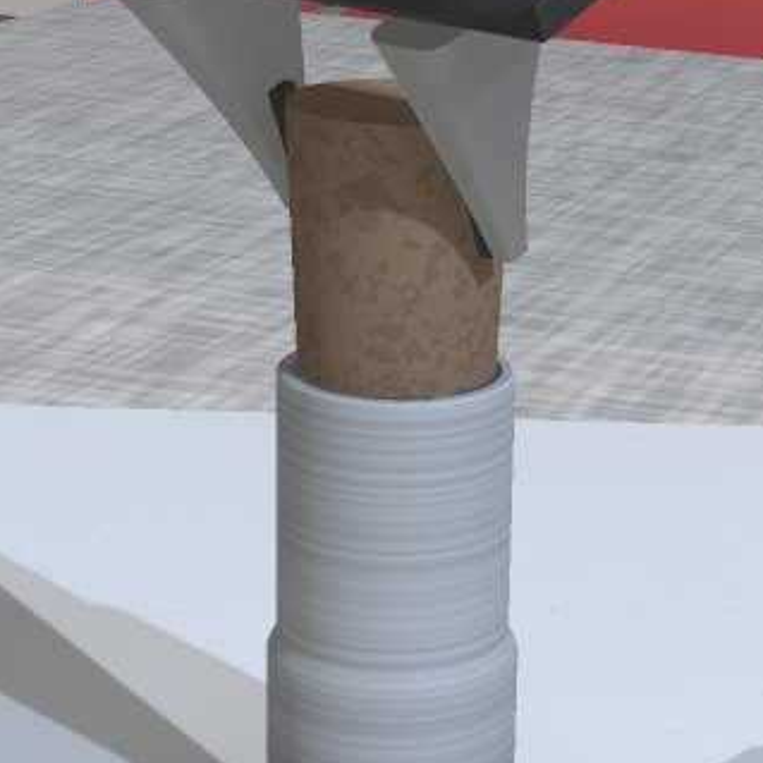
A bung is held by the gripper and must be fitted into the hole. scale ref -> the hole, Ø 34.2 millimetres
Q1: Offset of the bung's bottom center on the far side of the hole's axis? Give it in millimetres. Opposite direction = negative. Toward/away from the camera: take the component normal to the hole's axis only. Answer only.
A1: -0.1
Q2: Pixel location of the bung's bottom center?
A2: (396, 366)
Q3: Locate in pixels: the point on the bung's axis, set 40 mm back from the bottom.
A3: (399, 122)
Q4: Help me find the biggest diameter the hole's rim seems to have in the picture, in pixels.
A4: 212 px
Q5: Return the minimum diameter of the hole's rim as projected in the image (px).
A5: 62 px
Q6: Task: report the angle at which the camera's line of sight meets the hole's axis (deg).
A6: 73 deg
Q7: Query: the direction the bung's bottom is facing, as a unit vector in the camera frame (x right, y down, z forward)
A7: [-0.04, 0.95, 0.32]
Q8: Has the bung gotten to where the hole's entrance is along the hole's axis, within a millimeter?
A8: yes
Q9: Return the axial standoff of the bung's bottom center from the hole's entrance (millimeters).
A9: 0.2 mm
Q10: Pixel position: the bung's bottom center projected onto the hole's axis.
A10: (396, 366)
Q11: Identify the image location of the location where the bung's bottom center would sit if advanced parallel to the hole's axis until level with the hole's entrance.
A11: (396, 367)
